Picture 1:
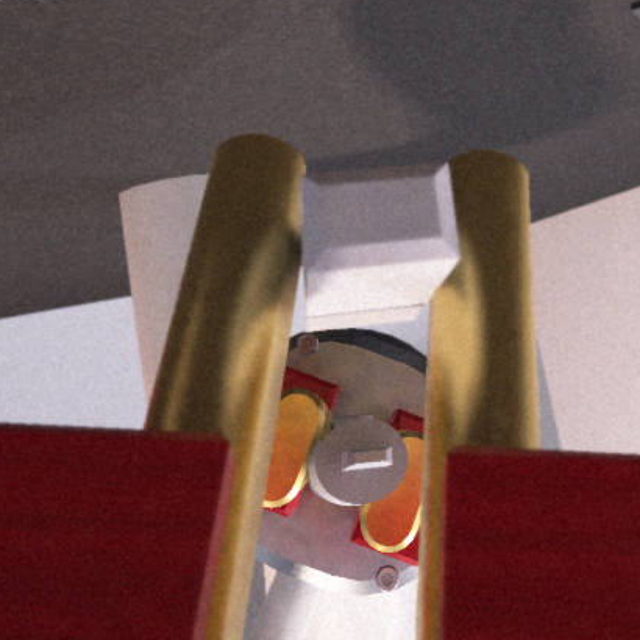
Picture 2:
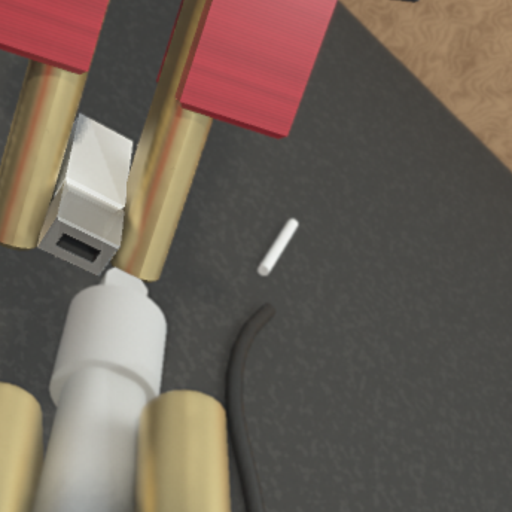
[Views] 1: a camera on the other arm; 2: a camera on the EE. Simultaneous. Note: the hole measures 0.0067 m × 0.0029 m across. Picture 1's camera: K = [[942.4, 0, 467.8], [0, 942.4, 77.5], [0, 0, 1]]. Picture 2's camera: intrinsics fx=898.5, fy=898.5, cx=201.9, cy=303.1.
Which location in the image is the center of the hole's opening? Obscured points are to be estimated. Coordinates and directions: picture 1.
[357, 290]
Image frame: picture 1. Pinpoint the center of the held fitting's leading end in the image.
[370, 456]
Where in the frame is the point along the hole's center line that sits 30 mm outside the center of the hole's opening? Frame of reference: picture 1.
[346, 327]
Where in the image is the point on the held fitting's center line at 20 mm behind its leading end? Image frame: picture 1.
[353, 464]
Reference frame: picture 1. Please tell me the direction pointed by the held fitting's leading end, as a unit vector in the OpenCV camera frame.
[0.21, -0.41, -0.89]
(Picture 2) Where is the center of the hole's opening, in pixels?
[78, 248]
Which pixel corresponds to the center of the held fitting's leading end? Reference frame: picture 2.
[125, 277]
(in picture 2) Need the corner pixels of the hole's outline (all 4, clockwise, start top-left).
[63, 233], [100, 251], [92, 262], [55, 245]
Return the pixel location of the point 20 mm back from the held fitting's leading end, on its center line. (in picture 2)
[107, 377]
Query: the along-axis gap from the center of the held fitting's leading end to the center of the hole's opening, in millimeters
24.1
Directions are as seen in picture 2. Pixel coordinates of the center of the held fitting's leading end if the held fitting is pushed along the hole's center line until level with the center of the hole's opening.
[136, 178]
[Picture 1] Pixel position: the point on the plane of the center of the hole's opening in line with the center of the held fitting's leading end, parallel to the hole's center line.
[385, 454]
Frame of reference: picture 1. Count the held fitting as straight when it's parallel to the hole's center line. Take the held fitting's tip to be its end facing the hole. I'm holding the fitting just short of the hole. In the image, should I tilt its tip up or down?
Down
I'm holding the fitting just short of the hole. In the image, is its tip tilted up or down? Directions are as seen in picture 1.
Up
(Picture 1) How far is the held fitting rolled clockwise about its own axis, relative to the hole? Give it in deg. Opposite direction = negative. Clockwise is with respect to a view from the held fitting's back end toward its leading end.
-2
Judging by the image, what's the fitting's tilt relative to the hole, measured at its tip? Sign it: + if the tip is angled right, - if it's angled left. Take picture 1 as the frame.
3°
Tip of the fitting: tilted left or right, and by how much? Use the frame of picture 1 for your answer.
Right by 3°
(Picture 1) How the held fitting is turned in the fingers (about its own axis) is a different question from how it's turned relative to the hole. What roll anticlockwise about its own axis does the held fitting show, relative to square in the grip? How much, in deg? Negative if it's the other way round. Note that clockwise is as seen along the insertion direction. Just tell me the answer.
-25
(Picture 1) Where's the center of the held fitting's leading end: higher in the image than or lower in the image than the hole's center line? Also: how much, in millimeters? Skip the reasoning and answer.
16.6 mm lower
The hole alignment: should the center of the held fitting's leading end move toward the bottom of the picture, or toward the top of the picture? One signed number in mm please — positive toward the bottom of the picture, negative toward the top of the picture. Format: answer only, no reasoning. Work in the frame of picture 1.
-16.6
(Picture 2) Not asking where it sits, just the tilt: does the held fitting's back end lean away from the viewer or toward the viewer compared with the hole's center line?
Toward
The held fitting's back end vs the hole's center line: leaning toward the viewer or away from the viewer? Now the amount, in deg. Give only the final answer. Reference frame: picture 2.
3° toward
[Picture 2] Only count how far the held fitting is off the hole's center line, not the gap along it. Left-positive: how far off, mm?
-7.5 mm
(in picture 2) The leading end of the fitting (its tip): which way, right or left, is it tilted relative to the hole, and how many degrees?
Right, 3°
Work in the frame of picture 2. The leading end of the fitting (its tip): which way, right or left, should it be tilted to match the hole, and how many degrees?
Left, 3°
